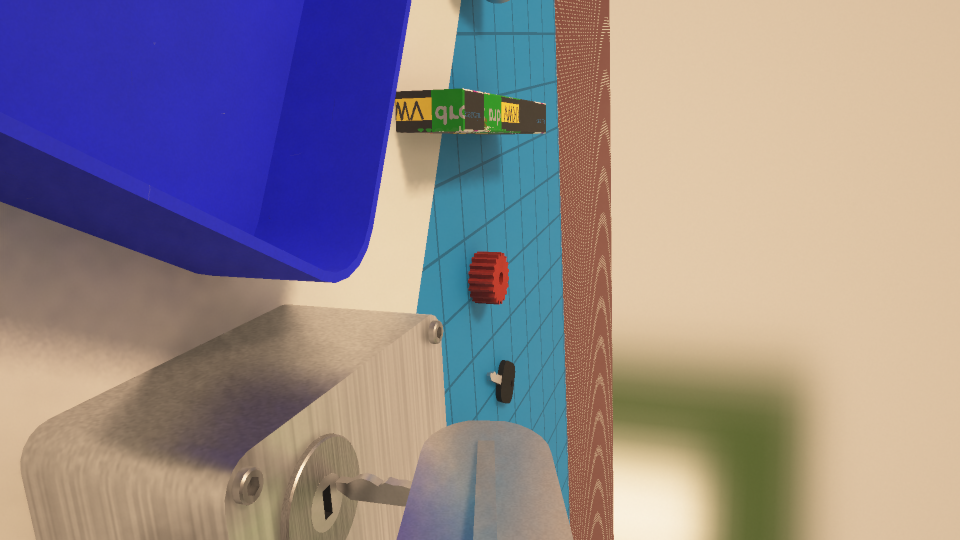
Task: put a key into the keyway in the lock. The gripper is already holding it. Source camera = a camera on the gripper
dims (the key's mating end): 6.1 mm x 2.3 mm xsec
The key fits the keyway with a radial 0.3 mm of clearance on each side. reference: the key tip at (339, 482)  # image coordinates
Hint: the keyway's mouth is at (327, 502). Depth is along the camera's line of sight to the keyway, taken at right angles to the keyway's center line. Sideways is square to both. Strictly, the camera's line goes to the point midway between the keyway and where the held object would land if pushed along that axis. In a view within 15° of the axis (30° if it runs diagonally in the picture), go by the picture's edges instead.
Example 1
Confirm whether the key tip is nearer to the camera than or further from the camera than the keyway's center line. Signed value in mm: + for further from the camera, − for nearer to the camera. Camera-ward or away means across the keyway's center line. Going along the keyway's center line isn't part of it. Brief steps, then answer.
Tip at (339, 482), keyway at (327, 502)
Gap along the axis ≈ 0.2 mm
Pushed straight in, it lands at (338, 482)
Its miss has a component of 6.2 px further from the camera
Scale that way ≈ 2.31 px/mm
Offset = 6.2 / 2.31 = 2.7 mm
Answer: 2.7

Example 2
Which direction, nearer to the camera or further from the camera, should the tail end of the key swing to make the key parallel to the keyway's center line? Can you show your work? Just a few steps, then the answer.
Tip at (339, 482)
10 mm back along its center line: (379, 487)
If it were straight, that would be at (380, 489)
The difference has a component of 1.4 px nearer to the camera
At about 2.07 px/mm, that's 1.4 / 2.07 = 0.7 mm
Its tail end leans asin(0.7 / 10) = 4° that way, so its tip points further from the camera
Answer: further

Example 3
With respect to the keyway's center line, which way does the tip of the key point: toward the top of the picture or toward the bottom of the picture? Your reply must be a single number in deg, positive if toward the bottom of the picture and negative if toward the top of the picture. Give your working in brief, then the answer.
Tip at (339, 482)
10 mm back along its center line: (379, 487)
If it were straight, that would be at (380, 489)
The difference has a component of 2.0 px toward the top of the picture
At about 4.99 px/mm, that's 2.0 / 4.99 = 0.4 mm
Its tail end leans asin(0.4 / 10) = 2° that way, so its tip points toward the bottom of the picture
Answer: 2
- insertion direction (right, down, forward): [-0.94, -0.04, 0.34]
